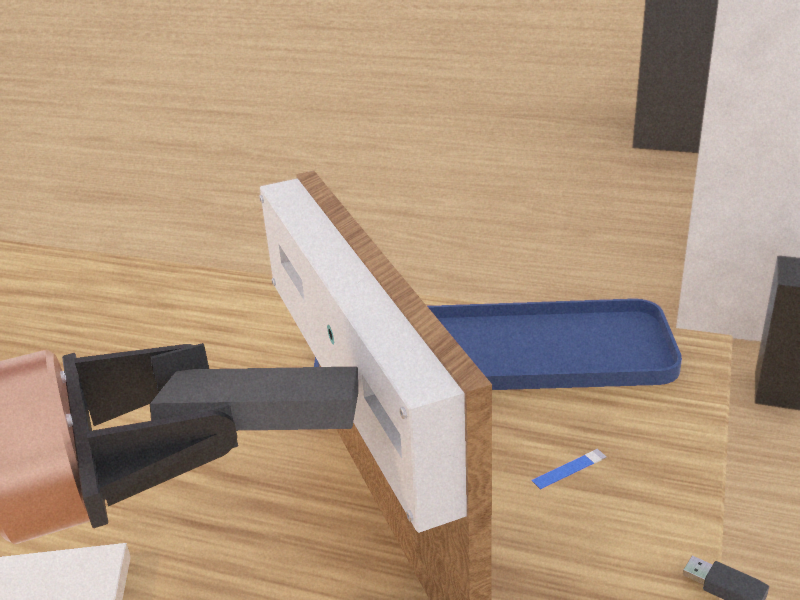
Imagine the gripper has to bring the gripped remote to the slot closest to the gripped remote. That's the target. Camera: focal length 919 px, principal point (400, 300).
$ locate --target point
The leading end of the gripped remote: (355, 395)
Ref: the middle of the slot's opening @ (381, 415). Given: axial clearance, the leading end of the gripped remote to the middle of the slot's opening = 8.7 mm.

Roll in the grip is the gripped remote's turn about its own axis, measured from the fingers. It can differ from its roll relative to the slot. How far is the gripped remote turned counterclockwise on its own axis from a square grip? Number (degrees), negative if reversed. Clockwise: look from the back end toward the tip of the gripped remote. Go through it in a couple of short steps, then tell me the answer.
Across its tip, its midline runs from (354, 383) to (355, 408)
Square in the fingers, that would run from (354, 384) to (355, 406)
So it's rolled about 14° counterclockwise
Answer: 14

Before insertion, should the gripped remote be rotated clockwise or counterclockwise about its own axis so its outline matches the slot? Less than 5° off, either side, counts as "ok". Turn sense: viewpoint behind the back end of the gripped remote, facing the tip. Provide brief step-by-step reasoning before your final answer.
Across its tip, its midline runs from (354, 383) to (355, 408)
Matched to the slot, that would run from (354, 385) to (356, 406)
So it's rolled about 18° counterclockwise
Answer: Clockwise

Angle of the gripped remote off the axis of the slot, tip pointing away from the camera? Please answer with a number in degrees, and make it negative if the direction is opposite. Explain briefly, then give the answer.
If it were straight, the gripped remote would be seen about 77° from end-on
It's seen about 94° from end-on
Its back end leans 94 - 77 = 17° farther from the camera, so its tip points closer to the camera
Answer: -17

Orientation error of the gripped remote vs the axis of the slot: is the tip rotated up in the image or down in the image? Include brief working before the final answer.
Tip at (355, 395)
50 mm back along its center line: (238, 397)
If it were straight, that would be at (240, 429)
The difference has a component of 31.7 px up in the image
At about 2.4 px/mm, that's 31.7 / 2.4 = 13.2 mm
Its back end leans asin(13.2 / 50) = 15° that way, so its tip points down in the image
Answer: Down

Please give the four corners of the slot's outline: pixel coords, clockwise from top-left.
(361, 373), (400, 434), (402, 459), (363, 397)

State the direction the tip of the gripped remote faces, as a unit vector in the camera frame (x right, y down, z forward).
[1.00, -0.02, -0.02]

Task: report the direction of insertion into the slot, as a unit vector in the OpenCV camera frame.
[0.92, -0.24, 0.29]

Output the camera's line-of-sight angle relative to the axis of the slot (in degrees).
76°

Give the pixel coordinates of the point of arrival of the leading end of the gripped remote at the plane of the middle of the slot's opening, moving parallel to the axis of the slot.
(374, 390)
